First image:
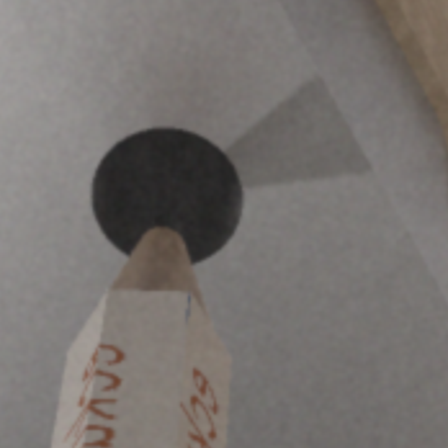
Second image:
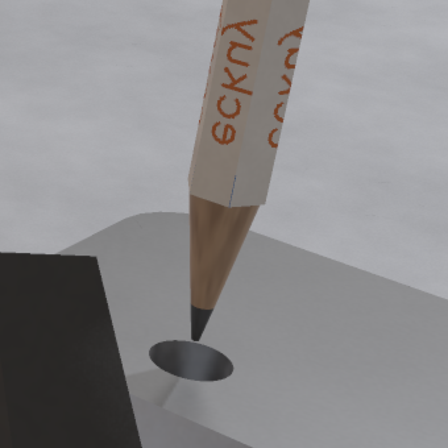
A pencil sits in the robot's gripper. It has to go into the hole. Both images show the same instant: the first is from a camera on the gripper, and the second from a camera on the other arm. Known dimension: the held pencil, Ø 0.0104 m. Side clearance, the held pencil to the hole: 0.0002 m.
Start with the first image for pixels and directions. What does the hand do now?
It's lined up and straight, so slide it straight in.
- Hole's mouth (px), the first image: (167, 198)
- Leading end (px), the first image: (166, 216)
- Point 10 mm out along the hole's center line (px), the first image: (159, 260)
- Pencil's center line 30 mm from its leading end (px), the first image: (141, 426)
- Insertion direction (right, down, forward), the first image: [0.00, -0.57, 0.82]
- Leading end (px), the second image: (195, 339)
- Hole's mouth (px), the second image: (191, 360)
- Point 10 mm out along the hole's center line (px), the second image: (205, 291)
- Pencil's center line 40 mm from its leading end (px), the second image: (257, 40)
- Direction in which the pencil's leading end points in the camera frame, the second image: [-0.09, 0.91, 0.40]
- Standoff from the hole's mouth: 3.1 mm
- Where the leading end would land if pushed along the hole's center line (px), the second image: (190, 360)
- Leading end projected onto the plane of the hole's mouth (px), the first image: (168, 197)
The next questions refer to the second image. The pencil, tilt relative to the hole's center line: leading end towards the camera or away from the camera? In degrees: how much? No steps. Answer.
0 degrees
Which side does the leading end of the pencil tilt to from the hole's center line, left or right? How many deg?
0 degrees
